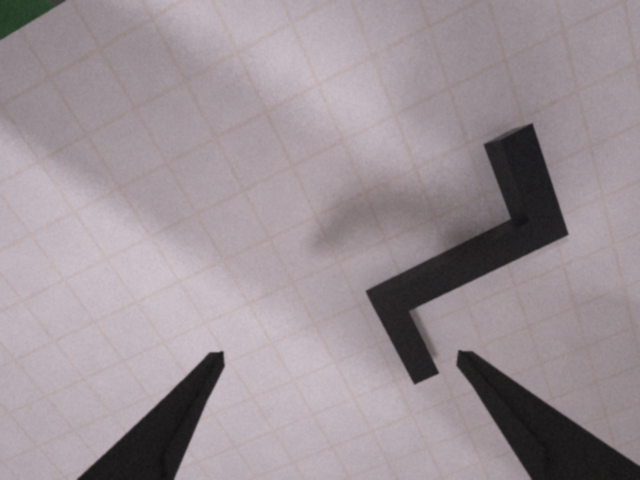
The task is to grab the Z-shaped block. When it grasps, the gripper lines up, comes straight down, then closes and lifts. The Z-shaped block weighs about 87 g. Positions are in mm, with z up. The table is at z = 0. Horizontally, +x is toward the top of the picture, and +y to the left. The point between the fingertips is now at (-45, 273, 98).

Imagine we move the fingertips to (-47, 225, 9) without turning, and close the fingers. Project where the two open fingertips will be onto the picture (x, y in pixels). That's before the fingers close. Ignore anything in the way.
(332, 282) and (456, 281)

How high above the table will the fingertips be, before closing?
9 mm

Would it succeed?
No
